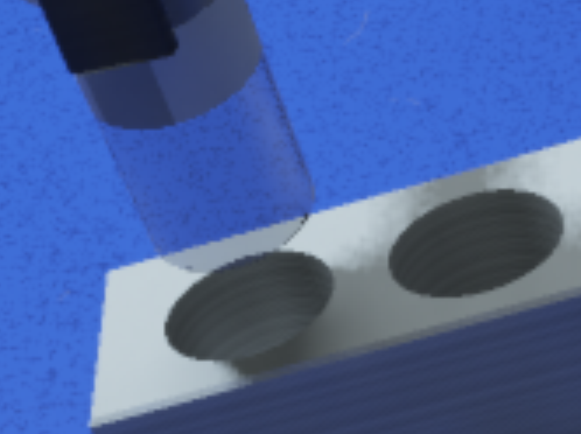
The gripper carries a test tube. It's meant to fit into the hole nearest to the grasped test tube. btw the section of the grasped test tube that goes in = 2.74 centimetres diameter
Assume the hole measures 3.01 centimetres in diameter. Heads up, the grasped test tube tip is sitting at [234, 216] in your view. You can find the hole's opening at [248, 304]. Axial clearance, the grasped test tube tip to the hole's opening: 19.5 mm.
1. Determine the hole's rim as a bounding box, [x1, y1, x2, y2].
[164, 250, 333, 361]
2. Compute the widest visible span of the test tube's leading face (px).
154
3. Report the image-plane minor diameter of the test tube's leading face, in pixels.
93
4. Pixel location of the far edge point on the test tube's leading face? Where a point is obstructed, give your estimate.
[217, 175]
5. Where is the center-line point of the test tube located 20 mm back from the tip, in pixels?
[194, 120]
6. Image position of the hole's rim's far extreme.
[232, 261]
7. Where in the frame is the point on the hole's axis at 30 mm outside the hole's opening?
[188, 155]
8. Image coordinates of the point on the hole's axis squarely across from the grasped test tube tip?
[210, 209]
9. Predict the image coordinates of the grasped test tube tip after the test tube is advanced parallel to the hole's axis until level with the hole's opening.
[272, 312]
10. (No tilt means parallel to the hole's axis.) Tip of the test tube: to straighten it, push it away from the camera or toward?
Toward
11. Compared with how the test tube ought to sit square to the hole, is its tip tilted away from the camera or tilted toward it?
Away from the camera
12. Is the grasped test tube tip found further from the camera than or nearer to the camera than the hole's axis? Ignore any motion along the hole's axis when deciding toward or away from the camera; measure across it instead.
nearer
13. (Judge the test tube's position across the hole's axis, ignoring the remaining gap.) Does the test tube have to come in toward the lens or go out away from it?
out
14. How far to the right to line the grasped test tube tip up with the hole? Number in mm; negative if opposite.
-3.2
